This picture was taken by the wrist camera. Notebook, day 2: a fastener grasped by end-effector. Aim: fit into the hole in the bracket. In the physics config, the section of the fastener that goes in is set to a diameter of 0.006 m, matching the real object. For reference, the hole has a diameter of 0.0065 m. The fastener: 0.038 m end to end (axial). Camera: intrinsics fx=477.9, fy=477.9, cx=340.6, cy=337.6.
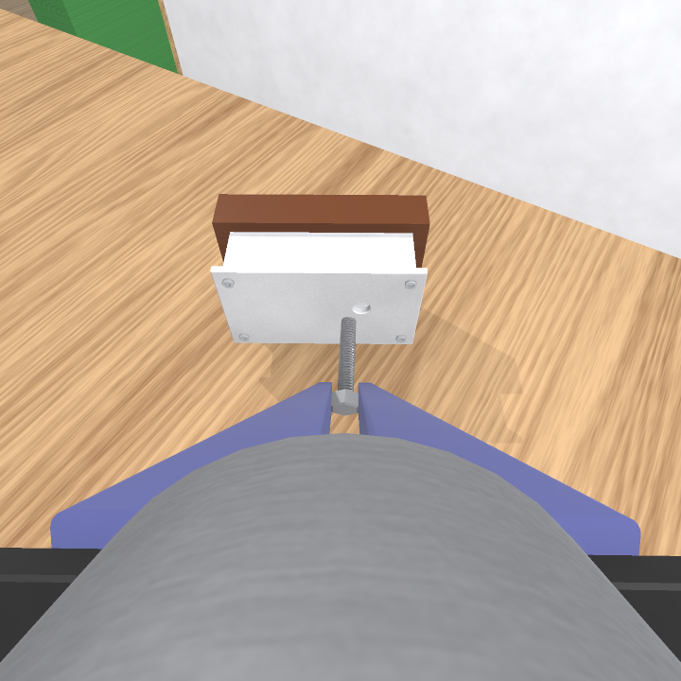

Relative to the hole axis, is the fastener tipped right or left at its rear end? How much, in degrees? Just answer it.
left, 2°
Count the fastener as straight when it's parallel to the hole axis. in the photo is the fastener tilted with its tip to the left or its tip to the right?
right
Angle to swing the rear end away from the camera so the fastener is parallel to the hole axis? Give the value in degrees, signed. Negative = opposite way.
-2
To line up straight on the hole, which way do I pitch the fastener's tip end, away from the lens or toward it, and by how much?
Away from the lens, 2°
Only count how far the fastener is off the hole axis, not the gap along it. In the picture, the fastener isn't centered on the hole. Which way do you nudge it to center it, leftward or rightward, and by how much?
Rightward, 5 mm
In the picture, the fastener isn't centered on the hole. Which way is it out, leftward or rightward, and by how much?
Leftward, 5 mm
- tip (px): (348, 320)
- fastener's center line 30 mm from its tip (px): (345, 389)
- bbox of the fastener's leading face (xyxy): [341, 316, 356, 324]
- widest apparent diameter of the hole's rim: 17 px
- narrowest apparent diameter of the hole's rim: 10 px
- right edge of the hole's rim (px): (369, 308)
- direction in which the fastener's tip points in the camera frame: [0.05, -0.84, 0.55]
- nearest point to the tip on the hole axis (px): (361, 318)
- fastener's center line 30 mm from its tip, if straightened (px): (348, 388)
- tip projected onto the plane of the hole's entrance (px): (348, 310)
